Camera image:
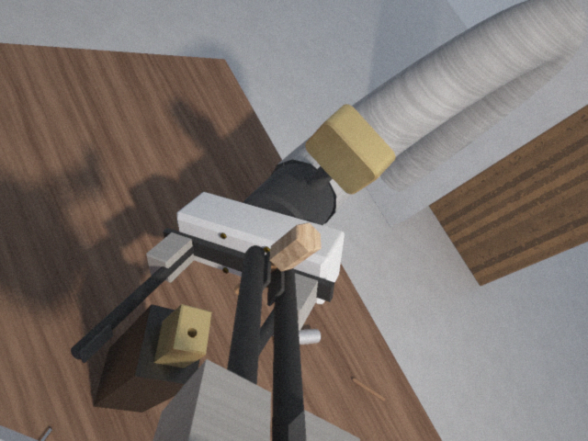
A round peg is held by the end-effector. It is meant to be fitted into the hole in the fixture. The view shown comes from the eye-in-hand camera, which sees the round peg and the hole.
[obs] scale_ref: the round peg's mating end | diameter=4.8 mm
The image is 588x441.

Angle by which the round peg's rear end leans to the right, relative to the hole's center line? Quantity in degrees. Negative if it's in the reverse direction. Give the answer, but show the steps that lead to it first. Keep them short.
Tip at (238, 290)
50 mm back along its center line: (301, 242)
If it were straight, that would be at (301, 241)
The difference has a component of 0.3 px to the right
At about 2.39 px/mm, that's 0.3 / 2.39 = 0.1 mm
Its rear end leans asin(0.1 / 50) = 0° that way
Answer: 0

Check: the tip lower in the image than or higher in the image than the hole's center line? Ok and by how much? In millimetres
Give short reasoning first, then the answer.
Tip at (238, 290), hole at (192, 332)
Gap along the axis ≈ 52.5 mm
Pushed straight in, it lands at (193, 324)
Its miss has a component of 7.7 px toward the top of the picture
Scale that way ≈ 1.84 px/mm
Offset = 7.7 / 1.84 = 4.2 mm
Answer: Higher, 4.2 mm
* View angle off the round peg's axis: 35 degrees
